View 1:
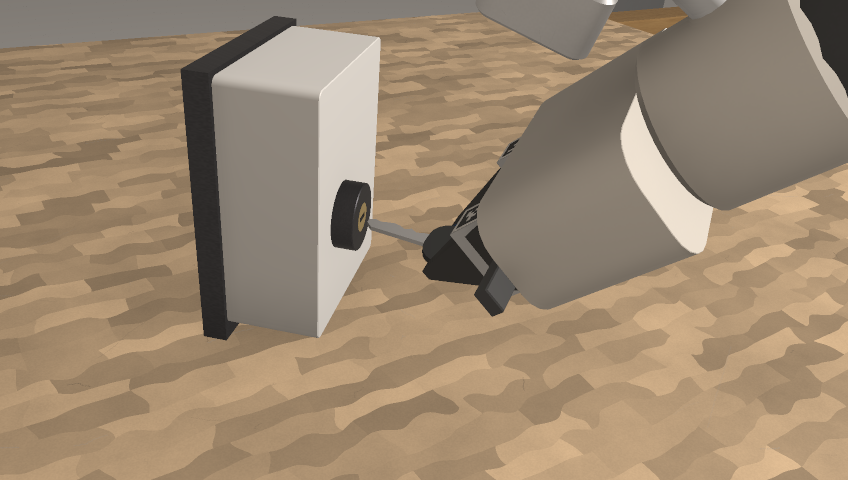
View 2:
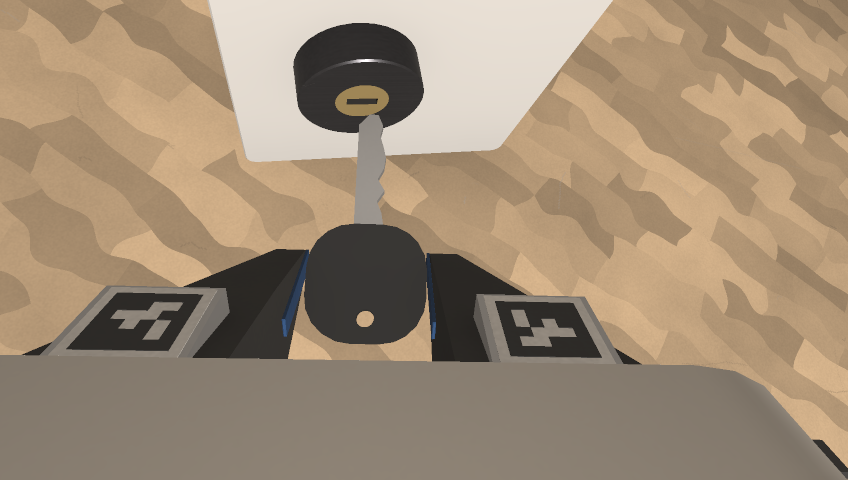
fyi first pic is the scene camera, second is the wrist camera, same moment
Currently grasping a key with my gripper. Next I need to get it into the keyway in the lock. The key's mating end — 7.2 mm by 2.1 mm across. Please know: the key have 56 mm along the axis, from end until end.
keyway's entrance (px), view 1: x=362, y=217
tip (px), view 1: x=368, y=222
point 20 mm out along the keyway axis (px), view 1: x=405, y=224
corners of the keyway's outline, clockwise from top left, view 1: x=364, y=210, x=364, y=215, x=359, y=223, x=360, y=218
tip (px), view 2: x=374, y=116
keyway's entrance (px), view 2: x=362, y=101
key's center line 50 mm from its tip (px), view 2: x=365, y=315
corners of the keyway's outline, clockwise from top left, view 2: x=347, y=98, x=378, y=98, x=376, y=104, x=346, y=104
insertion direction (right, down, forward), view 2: [-0.17, -0.95, 0.27]
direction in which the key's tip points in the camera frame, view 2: [0.01, -0.96, 0.28]
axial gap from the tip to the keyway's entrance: 2.1 mm
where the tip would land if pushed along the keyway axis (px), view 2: x=373, y=109
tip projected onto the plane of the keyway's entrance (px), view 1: x=363, y=221
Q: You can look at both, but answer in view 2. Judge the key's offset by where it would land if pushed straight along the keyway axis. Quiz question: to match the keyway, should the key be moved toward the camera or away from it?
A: Toward it
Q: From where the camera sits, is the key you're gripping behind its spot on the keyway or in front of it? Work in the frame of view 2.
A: Behind
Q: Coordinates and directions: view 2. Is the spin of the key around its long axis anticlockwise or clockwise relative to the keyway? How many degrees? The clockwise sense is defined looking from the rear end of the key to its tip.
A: anticlockwise, 9°
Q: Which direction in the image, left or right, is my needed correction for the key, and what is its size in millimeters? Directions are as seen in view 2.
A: Left, 2.4 mm
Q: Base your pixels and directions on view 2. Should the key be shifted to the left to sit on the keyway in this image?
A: Yes
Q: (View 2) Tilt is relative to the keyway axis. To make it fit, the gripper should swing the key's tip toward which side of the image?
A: Left
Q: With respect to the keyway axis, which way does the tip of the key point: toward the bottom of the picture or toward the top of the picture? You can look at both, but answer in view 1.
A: up
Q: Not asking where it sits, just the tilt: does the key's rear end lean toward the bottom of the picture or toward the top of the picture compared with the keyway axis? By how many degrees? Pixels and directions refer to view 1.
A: down, 7°
